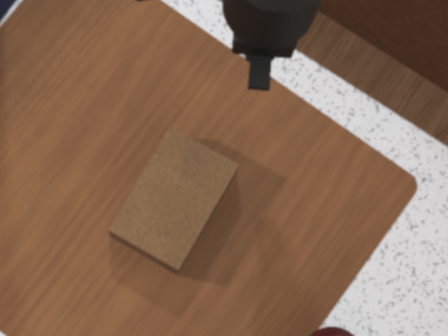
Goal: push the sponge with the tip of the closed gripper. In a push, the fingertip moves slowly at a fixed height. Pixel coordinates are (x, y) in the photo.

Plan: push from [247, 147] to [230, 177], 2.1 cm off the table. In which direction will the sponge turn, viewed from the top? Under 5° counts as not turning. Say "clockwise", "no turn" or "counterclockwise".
clockwise
